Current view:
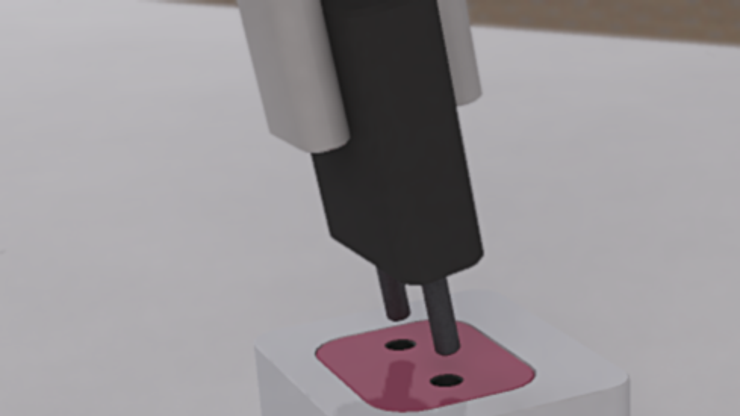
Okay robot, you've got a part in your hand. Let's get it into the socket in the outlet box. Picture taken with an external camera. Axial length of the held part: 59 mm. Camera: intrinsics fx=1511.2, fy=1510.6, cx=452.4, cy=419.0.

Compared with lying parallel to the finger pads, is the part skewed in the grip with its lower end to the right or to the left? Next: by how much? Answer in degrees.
0 degrees

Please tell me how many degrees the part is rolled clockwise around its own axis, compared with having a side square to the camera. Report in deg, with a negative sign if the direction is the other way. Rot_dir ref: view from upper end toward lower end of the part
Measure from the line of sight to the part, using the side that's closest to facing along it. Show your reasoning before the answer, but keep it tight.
Across its lower end, its midline runs from [412, 338] to [434, 329]
Square to the camera, that would run from [411, 336] to [435, 331]
So it's rolled about 21° anticlockwise
Answer: -21

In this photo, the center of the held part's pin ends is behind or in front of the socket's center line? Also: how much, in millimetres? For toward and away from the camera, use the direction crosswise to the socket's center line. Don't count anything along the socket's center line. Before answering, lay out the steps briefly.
Lower end at [423, 334], socket at [422, 362]
Gap along the axis ≈ 5.7 mm
Pushed straight in, it lands at [425, 365]
Its miss has a component of 3.2 px toward the viewer
Scale that way ≈ 2.21 px/mm
Offset = 3.2 / 2.21 = 1.4 mm
Answer: 1.4 mm in front

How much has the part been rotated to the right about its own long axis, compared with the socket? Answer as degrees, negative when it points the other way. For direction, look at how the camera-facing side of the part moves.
1

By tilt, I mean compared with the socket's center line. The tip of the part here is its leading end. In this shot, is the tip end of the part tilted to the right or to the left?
It's tilted to the right.

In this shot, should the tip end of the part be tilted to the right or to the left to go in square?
It should be tilted to the left.

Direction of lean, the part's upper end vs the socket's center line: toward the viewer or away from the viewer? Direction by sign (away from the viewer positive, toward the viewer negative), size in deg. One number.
-3

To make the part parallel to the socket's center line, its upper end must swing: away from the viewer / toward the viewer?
away
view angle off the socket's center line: 68 degrees
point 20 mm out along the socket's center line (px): [416, 251]
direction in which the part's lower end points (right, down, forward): [0.18, 0.87, 0.46]
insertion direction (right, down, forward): [0.05, 0.91, 0.41]
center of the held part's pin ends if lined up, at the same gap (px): [421, 331]
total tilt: 9 degrees
